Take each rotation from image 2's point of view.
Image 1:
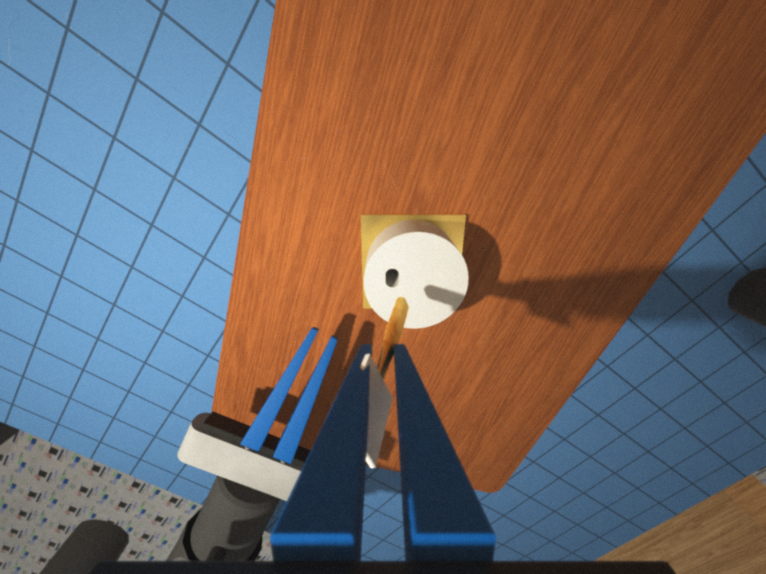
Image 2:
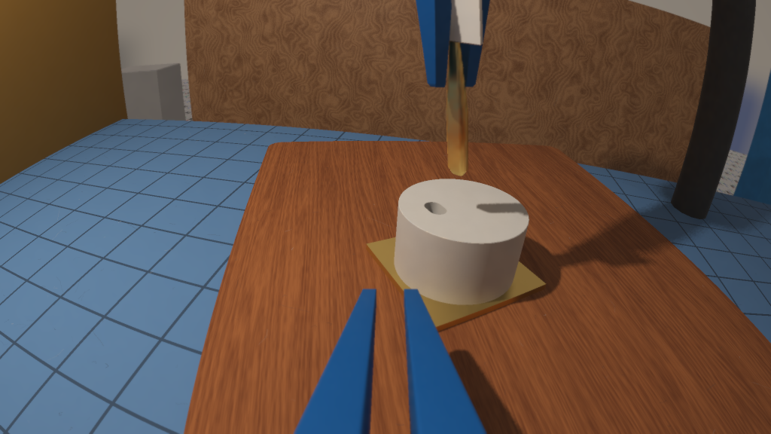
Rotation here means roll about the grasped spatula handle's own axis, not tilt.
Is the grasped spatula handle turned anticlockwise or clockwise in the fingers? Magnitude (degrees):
24° anticlockwise

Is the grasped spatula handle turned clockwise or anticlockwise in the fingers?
anticlockwise

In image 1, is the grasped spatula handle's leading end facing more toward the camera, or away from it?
away
